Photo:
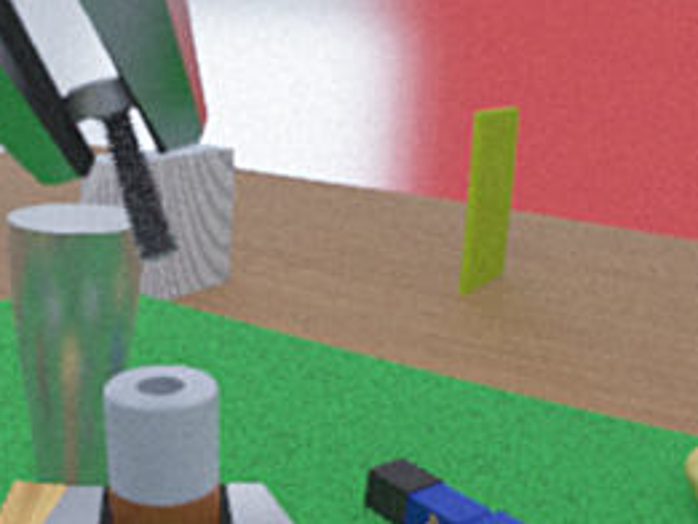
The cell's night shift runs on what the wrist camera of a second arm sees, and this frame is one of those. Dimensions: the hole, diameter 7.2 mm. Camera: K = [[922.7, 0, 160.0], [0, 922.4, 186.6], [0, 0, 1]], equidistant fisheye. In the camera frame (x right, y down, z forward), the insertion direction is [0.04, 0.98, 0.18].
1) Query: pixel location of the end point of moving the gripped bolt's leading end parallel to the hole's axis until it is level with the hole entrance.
x=165, y=392

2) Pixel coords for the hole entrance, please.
x=160, y=385

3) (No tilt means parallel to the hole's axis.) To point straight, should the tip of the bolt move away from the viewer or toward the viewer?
away

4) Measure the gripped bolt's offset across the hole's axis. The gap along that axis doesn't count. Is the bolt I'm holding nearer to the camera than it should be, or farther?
It's nearer than it should be.

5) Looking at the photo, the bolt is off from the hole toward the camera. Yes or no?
Yes

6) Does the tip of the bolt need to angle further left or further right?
Further left

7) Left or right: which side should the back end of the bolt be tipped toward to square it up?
Right

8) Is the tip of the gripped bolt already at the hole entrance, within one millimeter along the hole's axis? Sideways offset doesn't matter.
no

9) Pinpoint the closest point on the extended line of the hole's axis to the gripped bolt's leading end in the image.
x=155, y=251

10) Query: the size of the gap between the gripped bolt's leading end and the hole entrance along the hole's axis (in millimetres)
20

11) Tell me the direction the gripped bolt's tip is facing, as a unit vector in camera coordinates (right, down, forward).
[0.30, 0.95, 0.08]

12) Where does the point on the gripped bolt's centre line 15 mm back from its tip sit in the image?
x=126, y=150

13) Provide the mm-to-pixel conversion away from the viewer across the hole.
2.7

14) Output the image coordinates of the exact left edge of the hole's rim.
x=135, y=386
